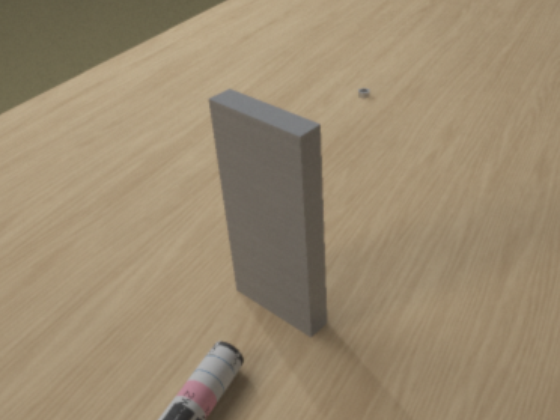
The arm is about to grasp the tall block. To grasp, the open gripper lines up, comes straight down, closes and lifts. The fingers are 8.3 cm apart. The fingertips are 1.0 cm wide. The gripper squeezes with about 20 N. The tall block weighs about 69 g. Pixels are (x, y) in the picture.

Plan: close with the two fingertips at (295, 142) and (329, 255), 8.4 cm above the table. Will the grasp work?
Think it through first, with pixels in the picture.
Way in: clear.
The fingers overlap it by 3.1 cm from their tips.
They only catch its edge, so the first finger pushes it aside.
Answer: No.
